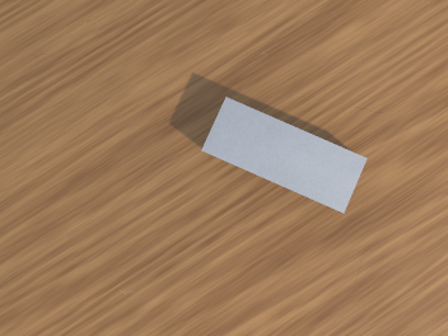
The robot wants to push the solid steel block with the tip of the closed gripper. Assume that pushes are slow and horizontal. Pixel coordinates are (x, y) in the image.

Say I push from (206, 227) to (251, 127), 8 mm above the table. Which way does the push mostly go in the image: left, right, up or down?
up

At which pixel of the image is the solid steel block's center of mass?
(284, 155)

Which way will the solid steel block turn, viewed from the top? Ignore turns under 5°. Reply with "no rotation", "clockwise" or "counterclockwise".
clockwise
